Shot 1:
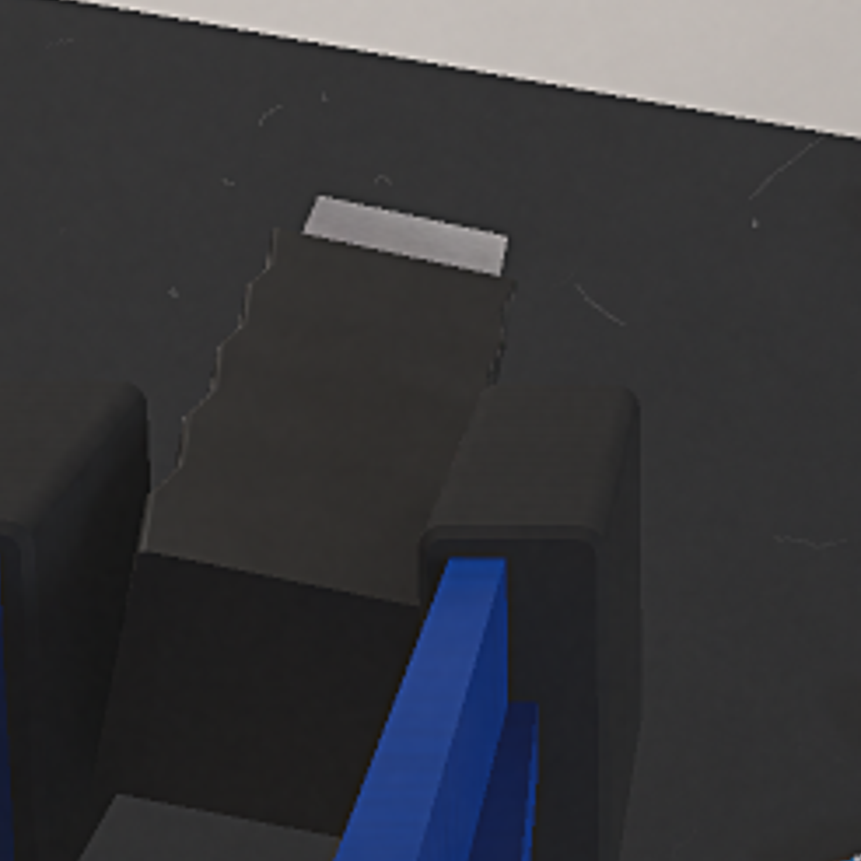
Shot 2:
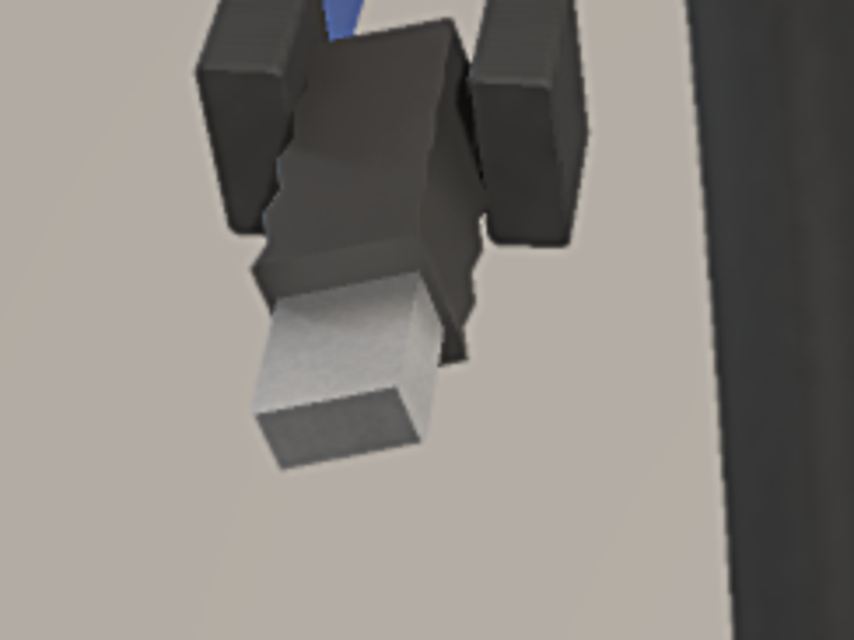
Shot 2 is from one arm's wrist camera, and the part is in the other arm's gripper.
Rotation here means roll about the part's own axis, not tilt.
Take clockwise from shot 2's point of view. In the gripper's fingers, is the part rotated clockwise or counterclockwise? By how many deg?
14° counterclockwise

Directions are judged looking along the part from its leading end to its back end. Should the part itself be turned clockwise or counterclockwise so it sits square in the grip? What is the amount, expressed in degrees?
14° clockwise

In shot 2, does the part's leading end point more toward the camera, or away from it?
toward

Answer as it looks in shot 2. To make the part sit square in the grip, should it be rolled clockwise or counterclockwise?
clockwise
